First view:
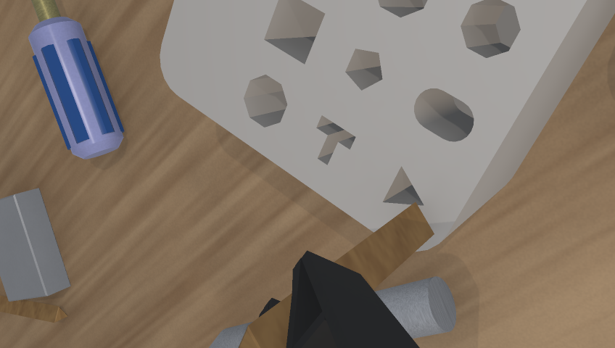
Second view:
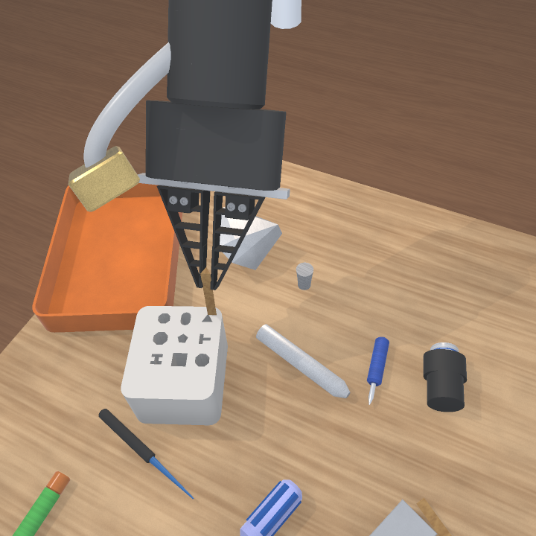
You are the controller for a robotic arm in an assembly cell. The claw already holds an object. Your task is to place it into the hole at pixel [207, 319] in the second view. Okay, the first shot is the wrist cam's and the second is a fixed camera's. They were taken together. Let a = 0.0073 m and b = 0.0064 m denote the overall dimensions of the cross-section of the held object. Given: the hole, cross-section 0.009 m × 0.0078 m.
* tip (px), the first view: (416,221)
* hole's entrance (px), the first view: (402,191)
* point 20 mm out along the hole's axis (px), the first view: (356,218)
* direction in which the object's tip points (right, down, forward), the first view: [0.52, -0.24, 0.82]
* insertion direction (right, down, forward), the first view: [0.52, -0.21, 0.83]
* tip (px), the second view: (212,313)
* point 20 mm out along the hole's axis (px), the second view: (204,305)
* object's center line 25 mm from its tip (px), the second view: (209,295)
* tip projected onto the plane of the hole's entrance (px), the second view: (212,313)
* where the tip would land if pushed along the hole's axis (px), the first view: (417,221)
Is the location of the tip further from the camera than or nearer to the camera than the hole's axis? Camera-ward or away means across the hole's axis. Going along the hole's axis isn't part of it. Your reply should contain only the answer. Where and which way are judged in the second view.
further
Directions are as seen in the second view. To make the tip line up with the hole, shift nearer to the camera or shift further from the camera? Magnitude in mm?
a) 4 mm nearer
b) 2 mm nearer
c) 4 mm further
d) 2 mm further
a
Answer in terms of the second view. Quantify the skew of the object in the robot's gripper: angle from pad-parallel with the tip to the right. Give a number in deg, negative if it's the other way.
-2
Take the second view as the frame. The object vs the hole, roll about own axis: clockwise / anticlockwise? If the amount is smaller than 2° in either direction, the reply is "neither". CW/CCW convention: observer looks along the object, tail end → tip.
neither
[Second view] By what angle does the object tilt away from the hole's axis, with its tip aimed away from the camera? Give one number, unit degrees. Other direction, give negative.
0
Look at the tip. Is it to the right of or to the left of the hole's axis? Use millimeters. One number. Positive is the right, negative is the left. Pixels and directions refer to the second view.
5
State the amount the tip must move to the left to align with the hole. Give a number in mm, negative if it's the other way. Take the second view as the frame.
5
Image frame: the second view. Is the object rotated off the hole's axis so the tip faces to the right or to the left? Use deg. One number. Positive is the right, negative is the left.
-2
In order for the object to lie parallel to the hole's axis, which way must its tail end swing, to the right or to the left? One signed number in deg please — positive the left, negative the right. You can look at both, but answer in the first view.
0
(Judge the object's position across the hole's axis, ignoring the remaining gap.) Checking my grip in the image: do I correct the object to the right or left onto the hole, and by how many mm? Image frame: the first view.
Left, 4 mm
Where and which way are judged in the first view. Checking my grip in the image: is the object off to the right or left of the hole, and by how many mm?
Right, 4 mm
